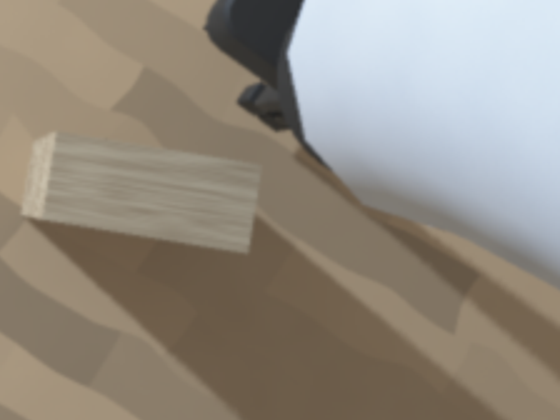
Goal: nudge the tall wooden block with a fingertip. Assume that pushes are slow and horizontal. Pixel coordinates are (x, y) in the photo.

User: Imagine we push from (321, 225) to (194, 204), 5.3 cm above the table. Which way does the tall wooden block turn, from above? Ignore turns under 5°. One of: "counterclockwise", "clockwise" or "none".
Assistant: none
